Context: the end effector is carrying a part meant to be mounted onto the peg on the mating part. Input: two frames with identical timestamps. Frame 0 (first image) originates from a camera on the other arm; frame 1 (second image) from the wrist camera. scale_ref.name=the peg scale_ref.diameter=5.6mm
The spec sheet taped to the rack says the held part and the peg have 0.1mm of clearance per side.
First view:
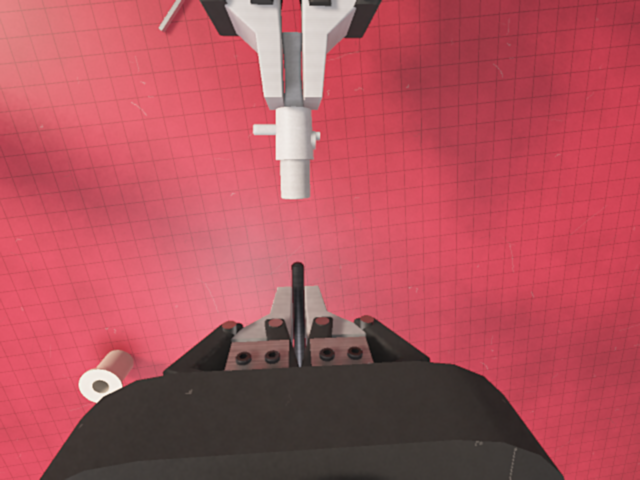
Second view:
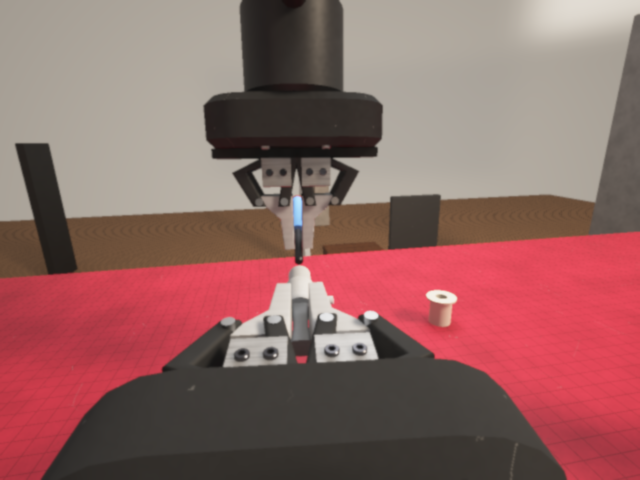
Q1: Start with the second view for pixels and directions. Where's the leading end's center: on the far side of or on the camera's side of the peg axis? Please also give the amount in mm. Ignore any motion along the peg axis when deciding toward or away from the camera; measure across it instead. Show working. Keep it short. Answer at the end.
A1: The second view: leading end at (299, 275), peg at (298, 261)
The first view: leading end at (296, 197), peg at (297, 262)
Let g be the gap along the axis, d the offset away from the second view's camera, and s the offset to the right in the second view
s ≈ 0.0 mm
In the second view it looks 7.1 mm out along the axis: 0.43 g + 0.9 d = 7.1
In the first view it looks 25.3 mm out along the axis: 0.97 g + 0.26 d = 25.3
Solving: g = 27.5 mm, d = -5.2 mm
Final answer: Camera's side, 5.2 mm
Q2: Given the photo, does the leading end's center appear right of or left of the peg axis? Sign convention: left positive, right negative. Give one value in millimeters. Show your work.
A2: Leading end at (299, 275), peg at (298, 261)
Gap along the axis ≈ 27.7 mm
Pushed straight on, it lands at (298, 253)
Its miss has a component of 0.0 px left
Scale that way ≈ 1.66 px/mm
Offset = 0.0 / 1.66 = 0.0 mm
Final answer: 0.0
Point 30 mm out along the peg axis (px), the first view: (295, 191)
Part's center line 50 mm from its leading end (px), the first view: (292, 59)
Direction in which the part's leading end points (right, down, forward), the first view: [0.01, 0.98, 0.20]
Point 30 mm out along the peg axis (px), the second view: (299, 286)
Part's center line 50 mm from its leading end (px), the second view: (301, 335)
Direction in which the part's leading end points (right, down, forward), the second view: [-0.07, -0.37, 0.93]
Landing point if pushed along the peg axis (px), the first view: (297, 266)
